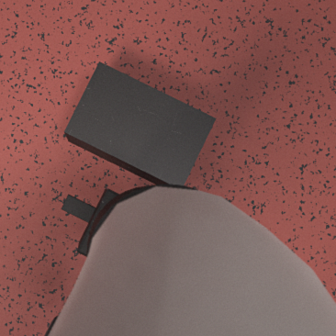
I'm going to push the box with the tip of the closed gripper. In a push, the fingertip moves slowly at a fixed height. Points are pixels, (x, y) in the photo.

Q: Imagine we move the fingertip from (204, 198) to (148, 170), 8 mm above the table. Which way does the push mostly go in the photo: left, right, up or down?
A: left

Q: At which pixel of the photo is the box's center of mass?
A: (135, 130)

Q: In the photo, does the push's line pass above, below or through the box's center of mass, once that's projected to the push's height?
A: Below it

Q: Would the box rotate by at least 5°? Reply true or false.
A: true
